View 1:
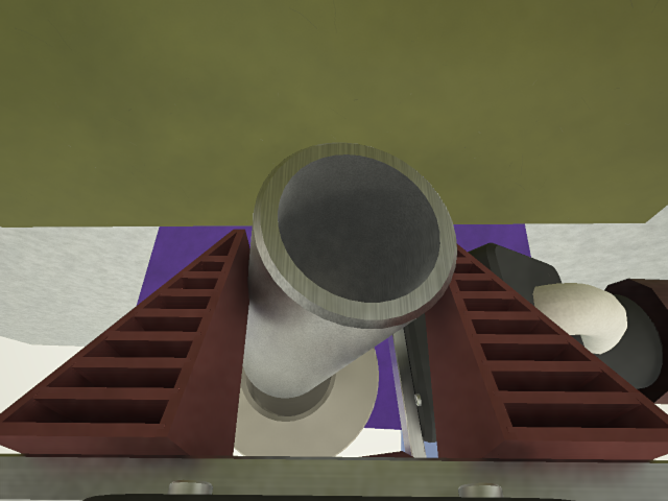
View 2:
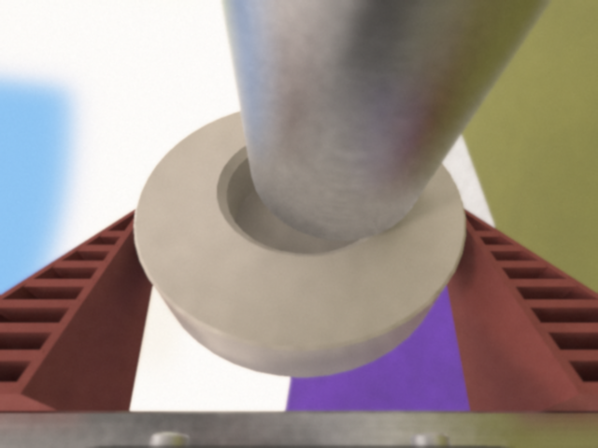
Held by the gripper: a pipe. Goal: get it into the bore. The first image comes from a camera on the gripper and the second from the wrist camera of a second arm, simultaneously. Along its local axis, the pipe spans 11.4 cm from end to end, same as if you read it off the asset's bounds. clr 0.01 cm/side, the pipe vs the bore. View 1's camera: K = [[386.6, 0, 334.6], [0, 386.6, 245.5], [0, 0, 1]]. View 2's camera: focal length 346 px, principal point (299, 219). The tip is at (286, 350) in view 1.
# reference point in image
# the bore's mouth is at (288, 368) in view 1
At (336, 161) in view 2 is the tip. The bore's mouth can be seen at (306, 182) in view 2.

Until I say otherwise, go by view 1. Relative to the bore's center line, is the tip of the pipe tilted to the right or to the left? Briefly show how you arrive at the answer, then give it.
Tip at (286, 350)
50 mm back along its center line: (305, 319)
If it were straight, that would be at (268, 326)
The difference has a component of 35.9 px to the right
At about 3.11 px/mm, that's 35.9 / 3.11 = 11.5 mm
Its rear end leans asin(11.5 / 50) = 13° that way, so its tip points to the left
=> Left

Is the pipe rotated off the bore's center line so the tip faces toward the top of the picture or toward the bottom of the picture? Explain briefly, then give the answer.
Tip at (286, 350)
50 mm back along its center line: (305, 319)
If it were straight, that would be at (268, 326)
The difference has a component of 8.0 px toward the top of the picture
At about 3.1 px/mm, that's 8.0 / 3.1 = 2.6 mm
Its rear end leans asin(2.6 / 50) = 3° that way, so its tip points toward the bottom of the picture
=> Down

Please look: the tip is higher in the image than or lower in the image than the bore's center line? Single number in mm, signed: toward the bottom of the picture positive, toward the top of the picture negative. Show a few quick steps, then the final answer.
Tip at (286, 350), bore at (288, 368)
Gap along the axis ≈ 6.9 mm
Pushed straight in, it lands at (288, 353)
Its miss has a component of 15.6 px toward the top of the picture
Scale that way ≈ 2.3 px/mm
Offset = 15.6 / 2.3 = 6.8 mm
=> -6.8
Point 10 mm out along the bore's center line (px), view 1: (285, 366)
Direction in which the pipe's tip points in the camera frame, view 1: [-0.23, 0.44, 0.87]
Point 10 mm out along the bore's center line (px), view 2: (306, 149)
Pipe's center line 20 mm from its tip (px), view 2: (350, 94)
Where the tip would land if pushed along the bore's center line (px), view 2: (334, 183)

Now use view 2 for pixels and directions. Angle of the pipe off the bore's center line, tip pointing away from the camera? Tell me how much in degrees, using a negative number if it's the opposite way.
+13

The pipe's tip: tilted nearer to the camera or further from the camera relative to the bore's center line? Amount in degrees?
13 deg further
